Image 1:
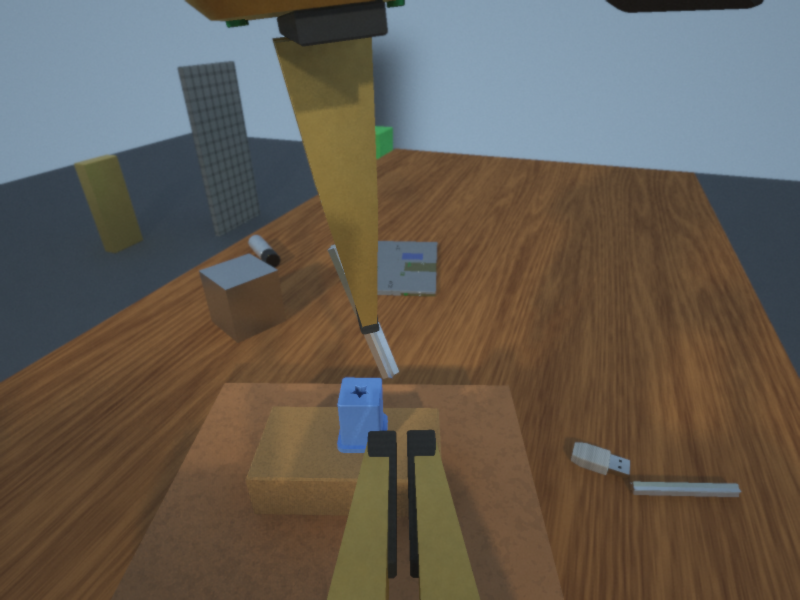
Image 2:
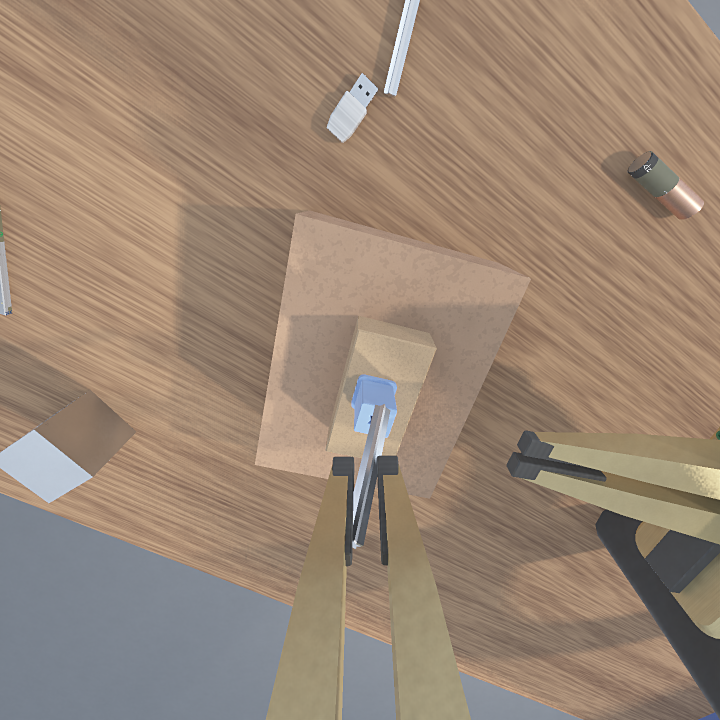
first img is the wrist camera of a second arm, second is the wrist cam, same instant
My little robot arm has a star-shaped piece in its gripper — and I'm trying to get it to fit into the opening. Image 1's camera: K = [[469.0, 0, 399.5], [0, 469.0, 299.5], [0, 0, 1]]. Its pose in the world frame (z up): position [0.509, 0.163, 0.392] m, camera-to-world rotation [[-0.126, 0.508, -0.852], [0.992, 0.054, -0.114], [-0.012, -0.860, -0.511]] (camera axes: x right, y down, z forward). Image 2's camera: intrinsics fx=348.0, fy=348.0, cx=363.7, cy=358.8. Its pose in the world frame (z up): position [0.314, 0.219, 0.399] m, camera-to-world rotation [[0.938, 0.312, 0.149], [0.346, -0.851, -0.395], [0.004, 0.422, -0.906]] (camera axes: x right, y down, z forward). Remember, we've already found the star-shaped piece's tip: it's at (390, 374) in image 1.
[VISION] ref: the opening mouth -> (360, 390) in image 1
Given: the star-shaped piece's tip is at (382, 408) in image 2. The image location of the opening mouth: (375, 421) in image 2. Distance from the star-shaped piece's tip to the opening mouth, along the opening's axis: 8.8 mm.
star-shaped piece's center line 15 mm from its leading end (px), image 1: (378, 345)
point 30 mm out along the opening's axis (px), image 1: (356, 335)
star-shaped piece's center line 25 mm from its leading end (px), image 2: (372, 453)
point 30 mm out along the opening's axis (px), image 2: (377, 461)
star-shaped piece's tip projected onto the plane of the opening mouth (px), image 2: (381, 398)
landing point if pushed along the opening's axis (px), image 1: (391, 390)
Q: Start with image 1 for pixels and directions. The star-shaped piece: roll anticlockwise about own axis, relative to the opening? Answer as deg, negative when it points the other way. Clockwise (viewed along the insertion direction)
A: 16
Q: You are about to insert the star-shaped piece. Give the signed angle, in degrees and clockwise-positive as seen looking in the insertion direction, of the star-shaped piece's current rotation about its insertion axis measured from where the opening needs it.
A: -16°
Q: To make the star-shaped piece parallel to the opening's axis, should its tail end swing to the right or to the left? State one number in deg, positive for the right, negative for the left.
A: 18
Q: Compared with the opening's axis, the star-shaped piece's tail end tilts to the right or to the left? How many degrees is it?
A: 18 deg left
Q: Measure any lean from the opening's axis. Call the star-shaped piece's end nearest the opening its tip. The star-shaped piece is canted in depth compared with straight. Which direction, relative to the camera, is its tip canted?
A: Toward the camera
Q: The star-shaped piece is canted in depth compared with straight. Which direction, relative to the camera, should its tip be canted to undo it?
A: Away from the camera
